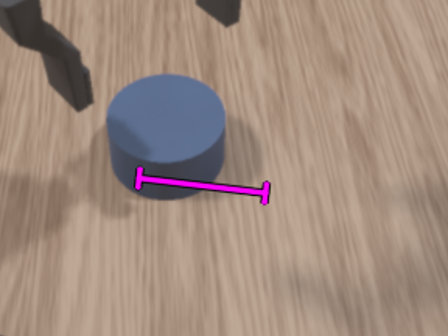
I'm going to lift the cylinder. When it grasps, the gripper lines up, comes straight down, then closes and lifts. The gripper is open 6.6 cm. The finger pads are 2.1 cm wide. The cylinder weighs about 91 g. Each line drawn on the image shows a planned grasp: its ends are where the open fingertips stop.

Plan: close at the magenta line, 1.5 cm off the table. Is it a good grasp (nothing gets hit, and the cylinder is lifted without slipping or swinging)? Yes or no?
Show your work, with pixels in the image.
Open fingertips: (139, 178) and (265, 193)
Way in: a finger hits the cylinder at (140, 143).
Answer: No
